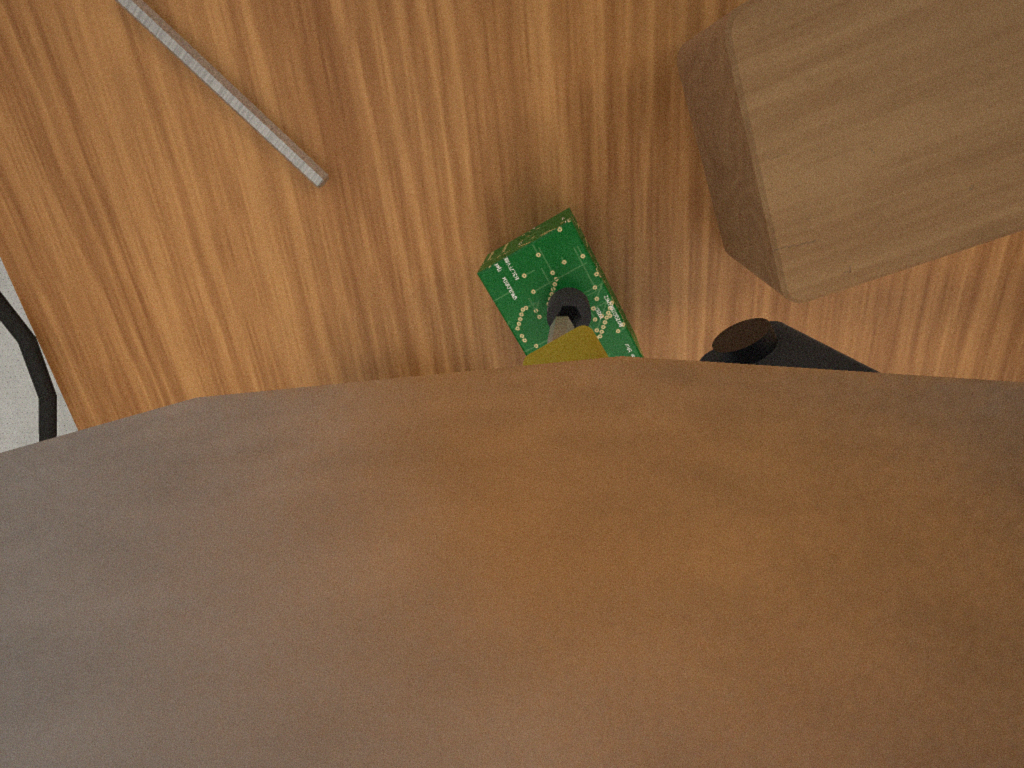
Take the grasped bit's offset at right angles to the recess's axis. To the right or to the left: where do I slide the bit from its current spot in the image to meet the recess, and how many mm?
To the right, 1.6 mm

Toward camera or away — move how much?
2.9 mm away from the camera.
